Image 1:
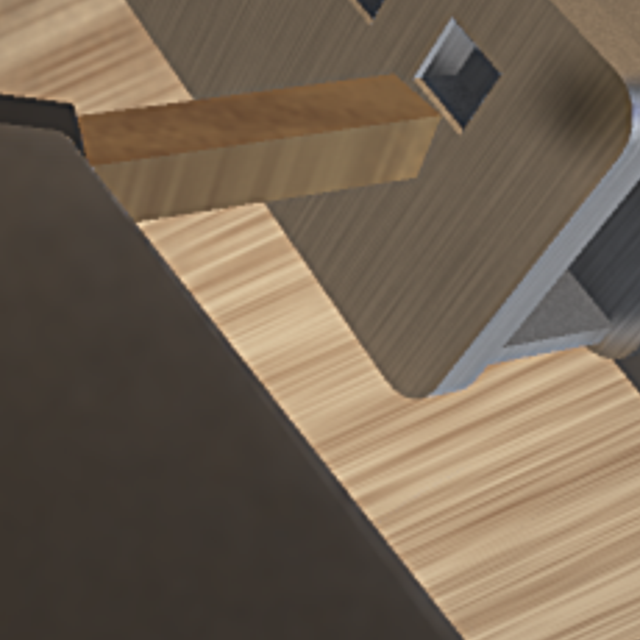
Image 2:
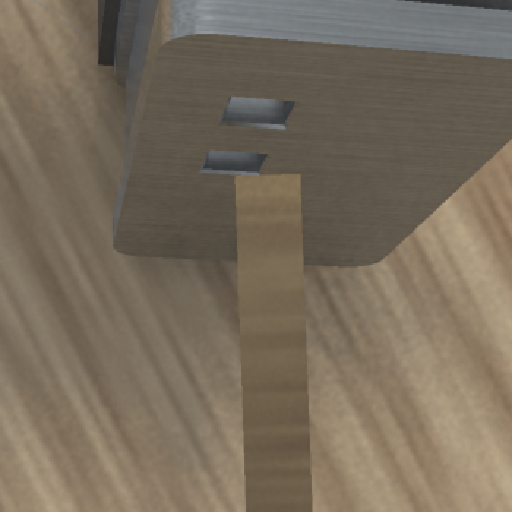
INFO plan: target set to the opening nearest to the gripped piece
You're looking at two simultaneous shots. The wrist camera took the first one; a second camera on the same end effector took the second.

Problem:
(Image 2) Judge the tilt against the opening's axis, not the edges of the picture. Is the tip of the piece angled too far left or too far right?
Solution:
Too far left

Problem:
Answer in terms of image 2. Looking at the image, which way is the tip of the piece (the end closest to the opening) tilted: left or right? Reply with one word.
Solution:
left

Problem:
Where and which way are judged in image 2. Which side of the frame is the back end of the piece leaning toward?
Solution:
Right

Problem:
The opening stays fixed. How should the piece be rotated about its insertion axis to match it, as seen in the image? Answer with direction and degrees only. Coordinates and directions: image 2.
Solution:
clockwise 10.3 degrees

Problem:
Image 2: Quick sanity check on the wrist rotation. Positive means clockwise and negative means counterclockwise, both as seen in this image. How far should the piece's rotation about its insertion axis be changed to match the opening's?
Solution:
10.3°

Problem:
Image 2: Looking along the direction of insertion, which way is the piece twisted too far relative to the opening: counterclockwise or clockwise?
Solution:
counterclockwise

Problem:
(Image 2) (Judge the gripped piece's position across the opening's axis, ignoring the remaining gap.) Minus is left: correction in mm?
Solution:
-0.9 mm

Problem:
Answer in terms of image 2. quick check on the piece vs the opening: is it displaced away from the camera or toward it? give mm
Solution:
toward the camera, 5.6 mm
